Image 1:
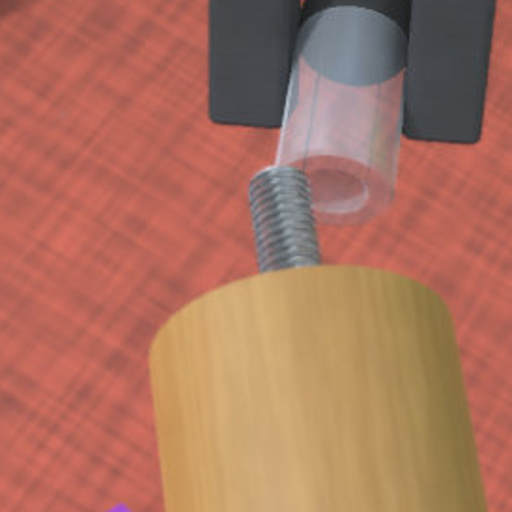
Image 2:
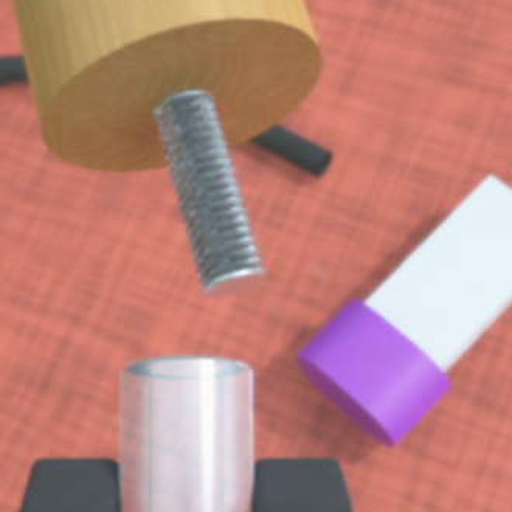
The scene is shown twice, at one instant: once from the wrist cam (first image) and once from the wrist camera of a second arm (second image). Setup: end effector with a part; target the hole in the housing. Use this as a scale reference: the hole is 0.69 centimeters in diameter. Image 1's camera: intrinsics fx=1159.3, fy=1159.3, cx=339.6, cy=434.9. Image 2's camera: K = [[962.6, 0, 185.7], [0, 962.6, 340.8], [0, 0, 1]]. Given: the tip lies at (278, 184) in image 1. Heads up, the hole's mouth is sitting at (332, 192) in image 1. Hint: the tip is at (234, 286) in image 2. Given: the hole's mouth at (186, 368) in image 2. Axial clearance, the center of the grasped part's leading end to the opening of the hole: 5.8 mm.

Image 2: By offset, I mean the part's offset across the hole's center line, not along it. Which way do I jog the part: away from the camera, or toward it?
away
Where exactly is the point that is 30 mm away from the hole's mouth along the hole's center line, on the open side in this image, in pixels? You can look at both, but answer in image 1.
(294, 458)
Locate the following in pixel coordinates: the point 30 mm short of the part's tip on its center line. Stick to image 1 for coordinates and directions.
(321, 475)
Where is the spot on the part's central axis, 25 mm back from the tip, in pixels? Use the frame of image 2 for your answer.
(164, 39)
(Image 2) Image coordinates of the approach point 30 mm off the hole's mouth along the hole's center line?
(186, 81)
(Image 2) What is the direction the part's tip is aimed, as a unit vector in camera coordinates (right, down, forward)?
[0.25, 0.94, -0.22]
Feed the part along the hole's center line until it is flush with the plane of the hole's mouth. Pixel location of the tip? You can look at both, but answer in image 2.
(235, 349)
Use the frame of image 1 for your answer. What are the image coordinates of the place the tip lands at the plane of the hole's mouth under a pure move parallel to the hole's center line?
(286, 135)
